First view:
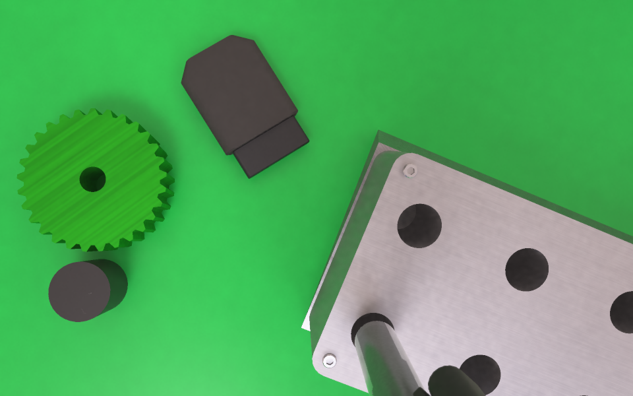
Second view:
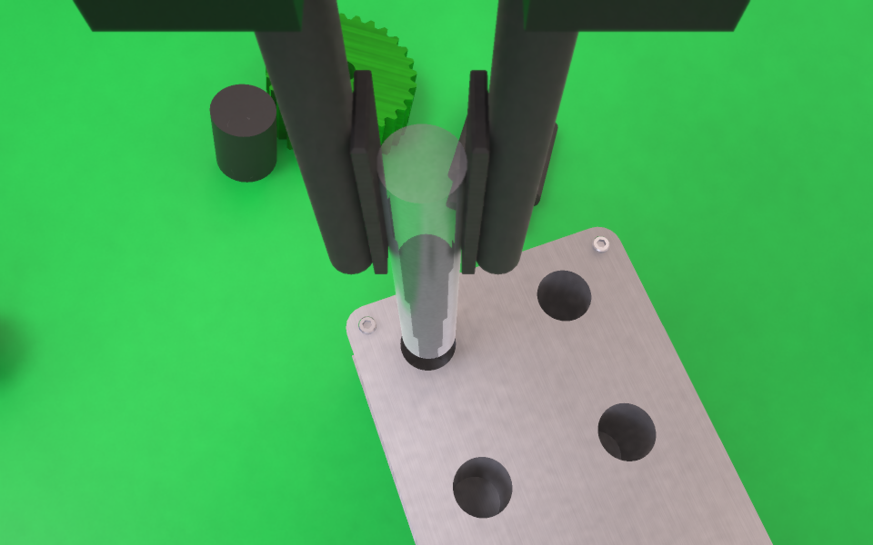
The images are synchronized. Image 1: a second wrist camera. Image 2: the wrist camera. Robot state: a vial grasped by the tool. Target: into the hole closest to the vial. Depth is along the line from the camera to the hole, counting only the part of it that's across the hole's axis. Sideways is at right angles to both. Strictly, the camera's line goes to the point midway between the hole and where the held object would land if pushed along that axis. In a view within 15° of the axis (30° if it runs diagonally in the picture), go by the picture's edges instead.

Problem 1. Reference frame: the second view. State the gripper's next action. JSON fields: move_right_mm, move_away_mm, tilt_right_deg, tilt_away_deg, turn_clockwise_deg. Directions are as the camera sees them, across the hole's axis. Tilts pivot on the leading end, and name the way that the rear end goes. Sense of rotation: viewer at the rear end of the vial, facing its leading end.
{"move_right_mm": -0.3, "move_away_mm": -0.4, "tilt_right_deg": 0, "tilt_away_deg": 0, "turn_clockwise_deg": 0}
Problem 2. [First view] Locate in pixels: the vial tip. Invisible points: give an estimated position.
(375, 340)
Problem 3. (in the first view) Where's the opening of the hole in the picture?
(372, 334)
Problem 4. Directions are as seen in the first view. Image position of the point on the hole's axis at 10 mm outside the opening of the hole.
(377, 345)
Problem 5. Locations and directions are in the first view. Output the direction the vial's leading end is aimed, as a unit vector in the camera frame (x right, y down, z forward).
[-0.04, -0.11, 0.99]
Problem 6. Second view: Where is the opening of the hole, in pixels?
(428, 343)
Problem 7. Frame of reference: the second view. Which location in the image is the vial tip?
(428, 333)
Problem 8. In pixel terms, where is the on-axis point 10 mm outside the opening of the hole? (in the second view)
(427, 331)
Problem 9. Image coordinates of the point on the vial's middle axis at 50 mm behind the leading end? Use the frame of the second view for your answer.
(425, 252)
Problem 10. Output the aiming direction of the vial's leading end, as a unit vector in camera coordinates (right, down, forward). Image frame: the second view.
[0.00, 0.37, 0.93]
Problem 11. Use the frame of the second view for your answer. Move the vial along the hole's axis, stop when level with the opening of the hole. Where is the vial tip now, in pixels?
(429, 341)
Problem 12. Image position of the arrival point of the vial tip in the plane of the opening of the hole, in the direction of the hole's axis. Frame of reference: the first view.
(372, 332)
